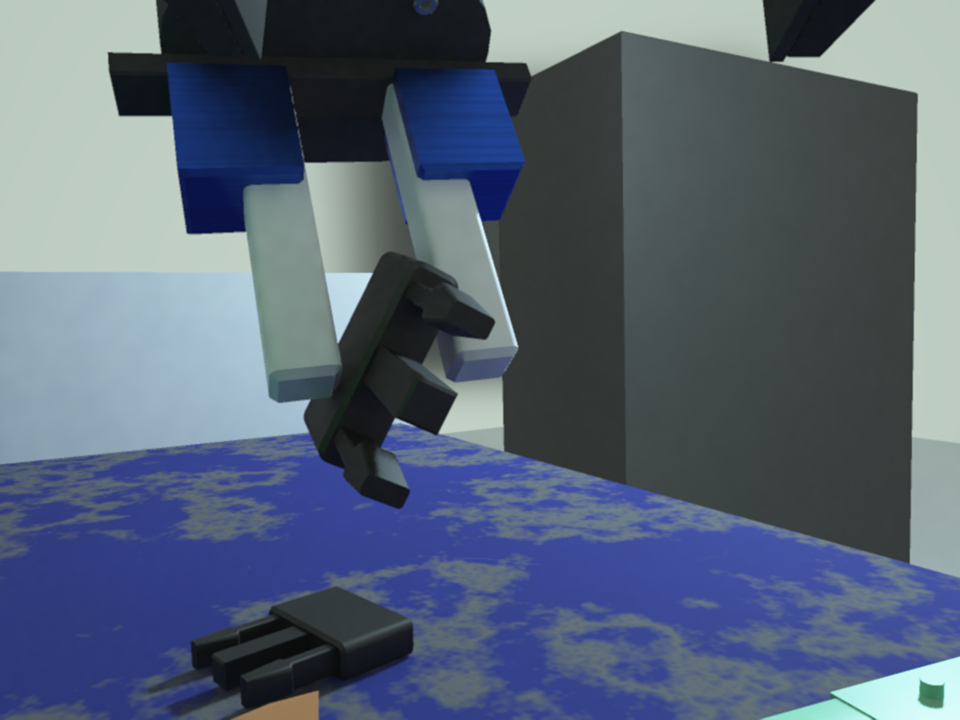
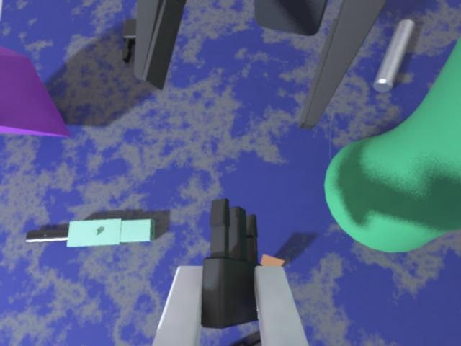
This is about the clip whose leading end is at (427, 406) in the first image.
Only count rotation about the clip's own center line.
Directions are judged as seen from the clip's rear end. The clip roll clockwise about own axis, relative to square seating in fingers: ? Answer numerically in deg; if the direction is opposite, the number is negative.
-30

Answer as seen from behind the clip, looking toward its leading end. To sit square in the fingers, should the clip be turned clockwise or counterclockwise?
Clockwise

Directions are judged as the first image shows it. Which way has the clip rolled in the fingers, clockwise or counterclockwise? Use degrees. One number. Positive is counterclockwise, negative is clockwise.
-30
